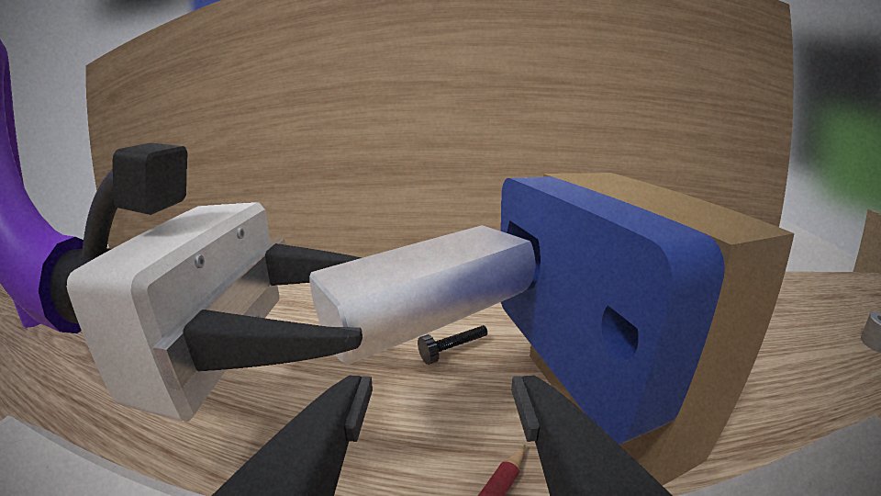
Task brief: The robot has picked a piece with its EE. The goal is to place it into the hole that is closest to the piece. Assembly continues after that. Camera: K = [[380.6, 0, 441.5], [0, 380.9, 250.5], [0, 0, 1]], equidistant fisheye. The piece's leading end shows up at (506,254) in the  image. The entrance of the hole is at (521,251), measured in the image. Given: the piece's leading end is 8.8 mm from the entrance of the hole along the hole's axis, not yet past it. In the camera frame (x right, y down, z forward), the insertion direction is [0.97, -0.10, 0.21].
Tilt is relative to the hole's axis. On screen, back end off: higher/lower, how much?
Lower, 9.6°
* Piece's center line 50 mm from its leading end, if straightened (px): (403,265)
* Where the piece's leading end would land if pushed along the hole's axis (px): (522,252)
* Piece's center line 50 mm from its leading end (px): (418,284)
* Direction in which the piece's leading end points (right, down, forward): [0.81, -0.24, 0.53]
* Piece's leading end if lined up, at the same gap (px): (505,253)
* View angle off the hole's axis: 66.1°

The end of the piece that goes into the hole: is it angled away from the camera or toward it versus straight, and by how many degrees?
Away from the camera, 20.3°

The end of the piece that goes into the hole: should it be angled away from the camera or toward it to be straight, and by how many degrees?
Toward the camera, 20.3°

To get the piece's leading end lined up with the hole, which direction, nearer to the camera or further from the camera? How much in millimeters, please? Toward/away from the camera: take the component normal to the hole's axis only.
Further, 1 mm
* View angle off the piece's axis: 49.0°
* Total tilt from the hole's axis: 22.3°
